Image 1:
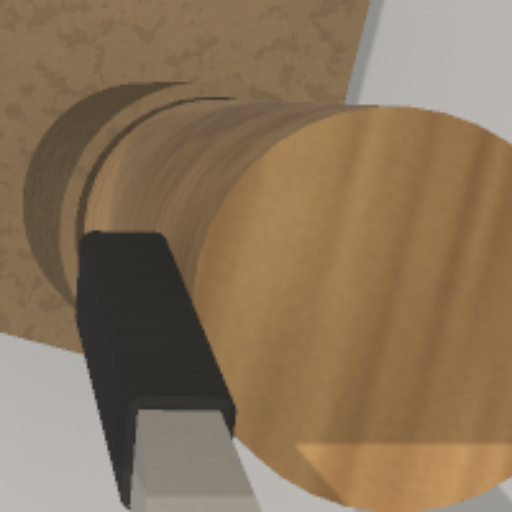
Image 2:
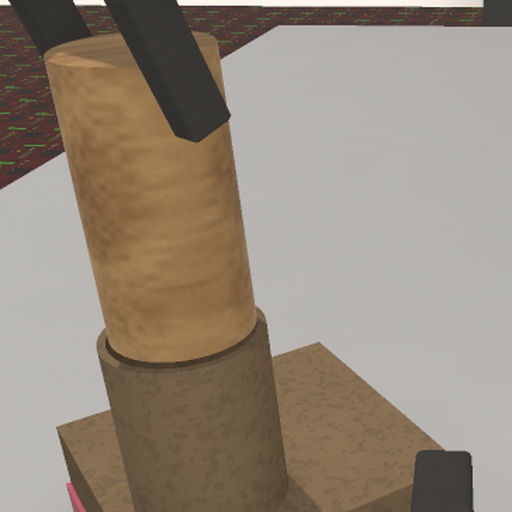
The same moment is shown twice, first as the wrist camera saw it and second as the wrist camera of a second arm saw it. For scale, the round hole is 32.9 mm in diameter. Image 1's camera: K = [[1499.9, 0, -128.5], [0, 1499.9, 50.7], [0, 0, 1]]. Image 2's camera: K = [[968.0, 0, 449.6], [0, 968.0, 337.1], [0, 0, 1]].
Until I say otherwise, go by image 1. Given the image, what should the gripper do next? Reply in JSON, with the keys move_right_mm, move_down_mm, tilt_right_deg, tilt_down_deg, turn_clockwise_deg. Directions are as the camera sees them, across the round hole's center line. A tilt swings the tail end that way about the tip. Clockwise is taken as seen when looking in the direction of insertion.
{"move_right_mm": -0.4, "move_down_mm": 0.2, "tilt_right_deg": 0, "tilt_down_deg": 0, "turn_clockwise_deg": 0}
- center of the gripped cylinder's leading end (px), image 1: (218, 233)
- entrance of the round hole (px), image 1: (212, 234)
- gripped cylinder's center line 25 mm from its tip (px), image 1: (274, 257)
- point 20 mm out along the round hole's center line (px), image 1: (255, 252)
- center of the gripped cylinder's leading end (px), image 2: (183, 326)
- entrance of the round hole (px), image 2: (182, 331)
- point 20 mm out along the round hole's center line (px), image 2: (167, 247)
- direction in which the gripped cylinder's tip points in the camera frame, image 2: [0.03, 0.88, 0.48]
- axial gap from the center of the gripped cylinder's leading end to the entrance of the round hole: 1.3 mm
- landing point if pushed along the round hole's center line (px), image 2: (184, 331)
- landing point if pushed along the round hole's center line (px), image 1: (215, 232)
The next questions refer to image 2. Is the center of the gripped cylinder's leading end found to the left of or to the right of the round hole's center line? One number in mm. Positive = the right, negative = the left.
0.4
